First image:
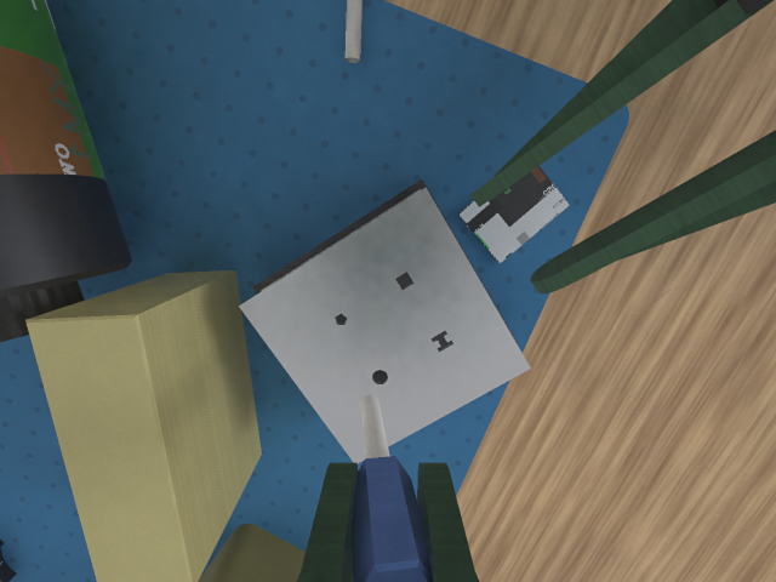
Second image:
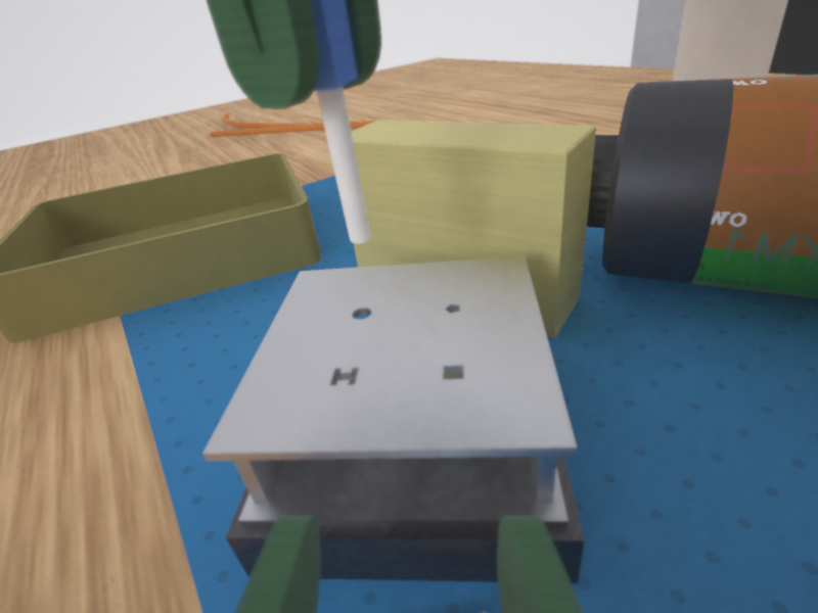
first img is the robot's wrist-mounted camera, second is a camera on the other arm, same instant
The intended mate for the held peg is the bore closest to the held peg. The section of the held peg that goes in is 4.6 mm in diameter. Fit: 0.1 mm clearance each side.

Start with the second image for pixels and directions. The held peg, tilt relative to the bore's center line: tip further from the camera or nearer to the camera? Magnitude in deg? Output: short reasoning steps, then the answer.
If it were straight, the held peg would be seen about 66° from end-on
It's seen about 58° from end-on
Its back end leans 66 - 58 = 8° nearer to the camera, so its tip points further from the camera
Answer: further, 8 degrees
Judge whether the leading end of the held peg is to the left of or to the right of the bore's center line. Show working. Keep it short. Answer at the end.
Tip at [360, 237], bore at [361, 313]
Gap along the axis ≈ 19.2 mm
Pushed straight in, it lands at [374, 311]
Its miss has a component of 12.9 px to the right
Scale that way ≈ 4.24 px/mm
Offset = 12.9 / 4.24 = 3.0 mm
Answer: right
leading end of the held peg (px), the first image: [369, 403]
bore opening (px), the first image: [380, 377]
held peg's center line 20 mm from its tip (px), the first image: [375, 444]
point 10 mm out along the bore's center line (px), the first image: [379, 393]
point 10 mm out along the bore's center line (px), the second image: [354, 277]
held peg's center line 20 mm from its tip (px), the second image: [341, 147]
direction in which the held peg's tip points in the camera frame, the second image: [0.11, 0.74, 0.66]
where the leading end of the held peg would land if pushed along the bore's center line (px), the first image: [372, 370]
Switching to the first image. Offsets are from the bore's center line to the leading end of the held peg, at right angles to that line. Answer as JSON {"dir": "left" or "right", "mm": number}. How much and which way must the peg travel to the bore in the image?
{"dir": "right", "mm": 2.3}
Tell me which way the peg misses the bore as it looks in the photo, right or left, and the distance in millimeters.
Left, 2.3 millimeters
